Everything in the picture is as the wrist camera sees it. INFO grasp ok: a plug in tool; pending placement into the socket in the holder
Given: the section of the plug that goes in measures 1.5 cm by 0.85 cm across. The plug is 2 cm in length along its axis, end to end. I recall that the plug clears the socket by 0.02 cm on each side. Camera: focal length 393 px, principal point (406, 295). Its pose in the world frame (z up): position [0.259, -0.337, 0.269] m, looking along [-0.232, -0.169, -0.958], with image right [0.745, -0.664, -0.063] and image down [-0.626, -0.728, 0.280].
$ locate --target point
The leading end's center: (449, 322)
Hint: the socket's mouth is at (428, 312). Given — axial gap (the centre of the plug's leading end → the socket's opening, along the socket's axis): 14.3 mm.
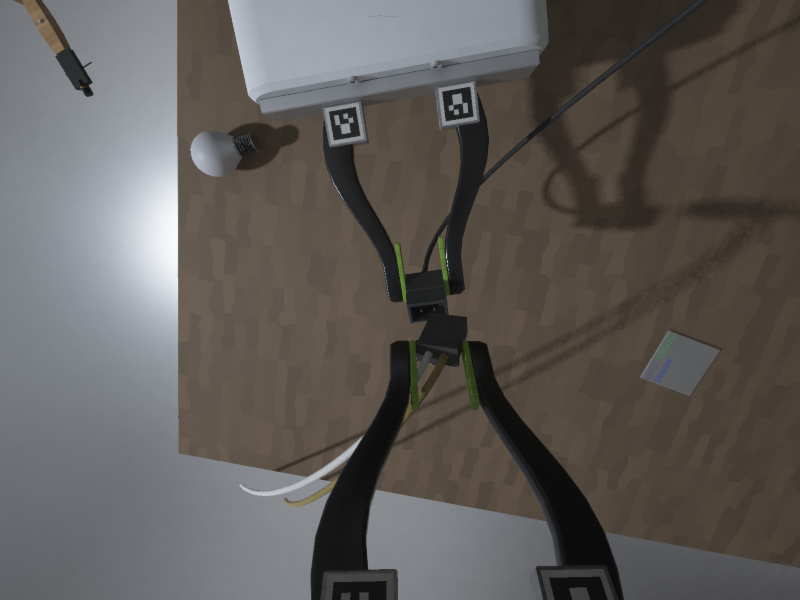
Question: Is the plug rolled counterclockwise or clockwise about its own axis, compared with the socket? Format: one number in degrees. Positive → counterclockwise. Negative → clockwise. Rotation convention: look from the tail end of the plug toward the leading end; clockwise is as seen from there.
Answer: -2
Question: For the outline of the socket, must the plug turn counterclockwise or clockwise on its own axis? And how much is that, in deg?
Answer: Counterclockwise, 2°
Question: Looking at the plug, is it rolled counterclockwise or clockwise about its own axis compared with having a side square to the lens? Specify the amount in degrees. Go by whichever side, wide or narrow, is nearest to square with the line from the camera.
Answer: Counterclockwise, 20°
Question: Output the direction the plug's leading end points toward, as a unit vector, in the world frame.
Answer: [0.41, 0.05, -0.91]
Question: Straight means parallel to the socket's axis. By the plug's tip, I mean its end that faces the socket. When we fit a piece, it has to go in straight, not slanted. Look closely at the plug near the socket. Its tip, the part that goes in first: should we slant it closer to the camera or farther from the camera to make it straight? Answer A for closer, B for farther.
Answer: A
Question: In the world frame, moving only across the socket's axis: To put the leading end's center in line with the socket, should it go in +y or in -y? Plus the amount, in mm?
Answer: +y, 0.3 mm
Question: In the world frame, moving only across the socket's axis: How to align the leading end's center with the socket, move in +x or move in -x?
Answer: -x
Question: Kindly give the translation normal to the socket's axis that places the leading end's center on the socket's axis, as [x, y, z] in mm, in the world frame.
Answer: [-10.2, 0.3, -2.1]
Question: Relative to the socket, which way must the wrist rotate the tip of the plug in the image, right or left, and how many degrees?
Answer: Left, 20 degrees
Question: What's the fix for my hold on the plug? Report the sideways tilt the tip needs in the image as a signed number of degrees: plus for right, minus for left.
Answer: -20°
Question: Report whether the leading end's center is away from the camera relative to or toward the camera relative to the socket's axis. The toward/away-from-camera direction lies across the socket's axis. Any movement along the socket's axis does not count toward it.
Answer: Toward
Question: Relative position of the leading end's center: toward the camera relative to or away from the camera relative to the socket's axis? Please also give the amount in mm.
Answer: Toward, 5.9 mm
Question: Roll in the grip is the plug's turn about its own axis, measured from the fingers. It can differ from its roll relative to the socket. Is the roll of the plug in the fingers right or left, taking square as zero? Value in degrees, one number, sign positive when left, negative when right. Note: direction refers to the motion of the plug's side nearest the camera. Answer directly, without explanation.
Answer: 8
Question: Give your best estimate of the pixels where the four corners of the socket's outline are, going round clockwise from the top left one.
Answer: (409, 307), (444, 302), (445, 317), (412, 321)
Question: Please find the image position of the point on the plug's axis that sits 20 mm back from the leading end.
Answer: (436, 354)
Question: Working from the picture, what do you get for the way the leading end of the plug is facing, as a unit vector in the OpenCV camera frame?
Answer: [0.33, -0.55, 0.77]
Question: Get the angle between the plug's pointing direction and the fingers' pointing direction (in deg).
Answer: 21°
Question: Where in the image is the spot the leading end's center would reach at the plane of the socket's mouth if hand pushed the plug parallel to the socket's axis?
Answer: (445, 300)
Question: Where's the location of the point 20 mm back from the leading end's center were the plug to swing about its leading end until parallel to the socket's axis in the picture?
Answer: (455, 359)
